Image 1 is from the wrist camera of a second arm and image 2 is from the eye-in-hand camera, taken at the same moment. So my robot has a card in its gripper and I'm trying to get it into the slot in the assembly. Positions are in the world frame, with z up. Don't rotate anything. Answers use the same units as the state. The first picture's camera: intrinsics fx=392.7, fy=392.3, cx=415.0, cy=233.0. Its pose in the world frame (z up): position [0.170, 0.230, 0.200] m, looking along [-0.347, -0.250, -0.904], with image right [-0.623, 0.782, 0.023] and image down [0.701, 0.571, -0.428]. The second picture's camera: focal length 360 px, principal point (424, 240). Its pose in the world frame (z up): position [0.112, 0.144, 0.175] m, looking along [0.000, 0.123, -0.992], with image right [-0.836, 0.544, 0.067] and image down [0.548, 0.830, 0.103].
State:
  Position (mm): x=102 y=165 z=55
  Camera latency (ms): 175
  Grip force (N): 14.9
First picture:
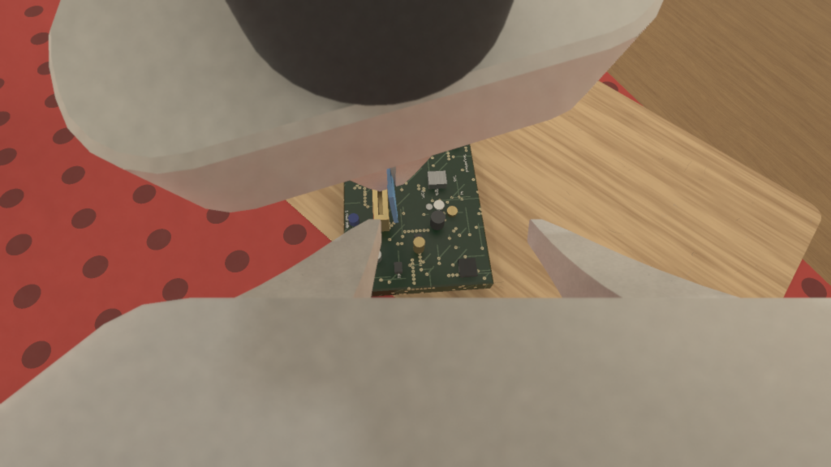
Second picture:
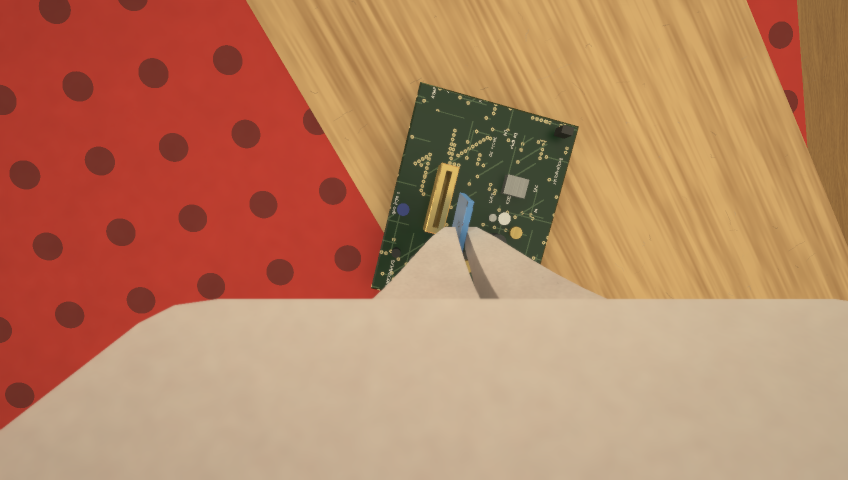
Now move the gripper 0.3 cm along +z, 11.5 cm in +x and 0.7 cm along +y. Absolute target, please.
x=217 y=172 z=58
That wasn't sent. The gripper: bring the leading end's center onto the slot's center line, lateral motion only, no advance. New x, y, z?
x=101 y=155 z=55
